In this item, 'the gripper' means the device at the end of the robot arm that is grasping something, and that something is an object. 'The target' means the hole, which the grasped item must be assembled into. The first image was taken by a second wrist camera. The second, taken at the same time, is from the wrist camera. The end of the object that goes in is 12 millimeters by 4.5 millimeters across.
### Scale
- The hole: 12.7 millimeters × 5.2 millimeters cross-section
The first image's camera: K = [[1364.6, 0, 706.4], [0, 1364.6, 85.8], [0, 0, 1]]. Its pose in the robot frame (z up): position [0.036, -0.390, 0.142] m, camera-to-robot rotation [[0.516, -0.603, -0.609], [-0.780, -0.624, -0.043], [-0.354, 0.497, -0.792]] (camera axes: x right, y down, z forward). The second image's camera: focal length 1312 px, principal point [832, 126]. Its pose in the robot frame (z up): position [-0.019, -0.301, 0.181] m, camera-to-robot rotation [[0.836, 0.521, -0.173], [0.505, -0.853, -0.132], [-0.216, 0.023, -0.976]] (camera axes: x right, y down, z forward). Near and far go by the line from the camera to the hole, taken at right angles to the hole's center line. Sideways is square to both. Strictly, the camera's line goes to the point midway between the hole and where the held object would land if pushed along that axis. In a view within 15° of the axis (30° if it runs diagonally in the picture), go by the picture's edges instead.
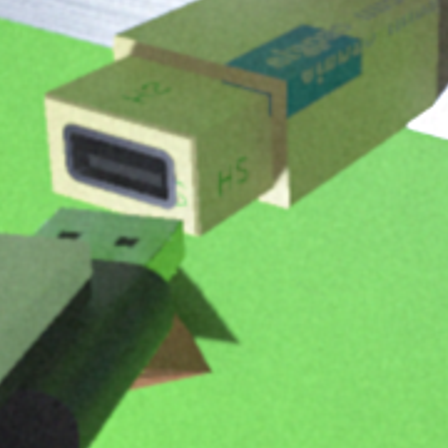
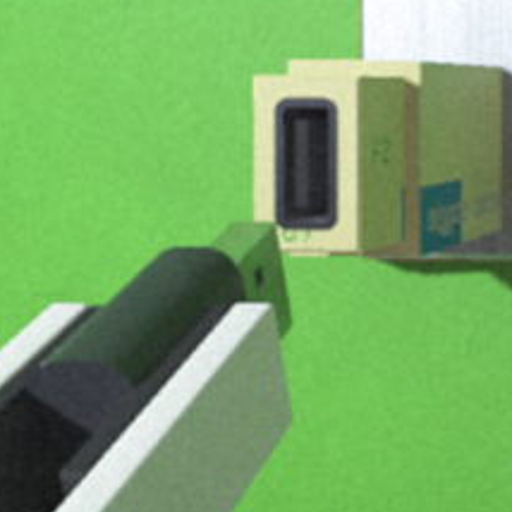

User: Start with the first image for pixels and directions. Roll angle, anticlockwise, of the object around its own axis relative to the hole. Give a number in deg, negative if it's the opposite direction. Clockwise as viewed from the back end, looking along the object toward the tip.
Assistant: 0
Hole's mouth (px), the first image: [119, 166]
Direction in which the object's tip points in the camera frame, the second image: [0.00, -0.36, 0.93]
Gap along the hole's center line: 11 mm
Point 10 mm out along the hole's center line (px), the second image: [263, 169]
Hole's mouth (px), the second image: [306, 164]
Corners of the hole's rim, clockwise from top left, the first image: [69, 130], [167, 159], [169, 202], [73, 173]
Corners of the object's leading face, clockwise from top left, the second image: [231, 220], [276, 220], [294, 325], [250, 325]
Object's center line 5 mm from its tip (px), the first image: [102, 256]
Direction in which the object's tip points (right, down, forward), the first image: [0.00, -0.36, 0.93]
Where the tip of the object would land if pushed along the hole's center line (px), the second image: [312, 259]
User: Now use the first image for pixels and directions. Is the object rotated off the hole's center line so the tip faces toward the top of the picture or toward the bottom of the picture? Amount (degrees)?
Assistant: 10 degrees up
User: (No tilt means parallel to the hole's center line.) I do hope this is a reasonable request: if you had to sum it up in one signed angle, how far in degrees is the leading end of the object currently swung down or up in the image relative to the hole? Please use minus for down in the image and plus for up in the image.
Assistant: +10°
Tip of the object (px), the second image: [263, 273]
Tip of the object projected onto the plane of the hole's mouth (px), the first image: [201, 184]
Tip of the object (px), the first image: [123, 232]
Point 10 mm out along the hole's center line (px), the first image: [48, 205]
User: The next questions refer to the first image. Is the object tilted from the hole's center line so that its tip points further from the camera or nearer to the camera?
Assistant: Further
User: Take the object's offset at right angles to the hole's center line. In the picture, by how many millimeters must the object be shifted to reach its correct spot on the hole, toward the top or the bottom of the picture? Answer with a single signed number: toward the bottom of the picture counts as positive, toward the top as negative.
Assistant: -6 mm
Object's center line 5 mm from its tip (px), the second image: [242, 297]
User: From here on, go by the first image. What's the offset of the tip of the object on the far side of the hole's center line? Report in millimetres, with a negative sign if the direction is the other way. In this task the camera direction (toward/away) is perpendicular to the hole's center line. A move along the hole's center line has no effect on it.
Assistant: -9
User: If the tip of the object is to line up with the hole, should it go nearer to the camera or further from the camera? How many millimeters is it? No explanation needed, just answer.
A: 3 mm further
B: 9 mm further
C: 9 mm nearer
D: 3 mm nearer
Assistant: B
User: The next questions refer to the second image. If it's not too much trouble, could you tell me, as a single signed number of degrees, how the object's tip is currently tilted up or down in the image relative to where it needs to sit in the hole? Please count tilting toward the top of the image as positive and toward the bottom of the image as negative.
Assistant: +20°
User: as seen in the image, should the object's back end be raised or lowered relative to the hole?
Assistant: it should be raised.
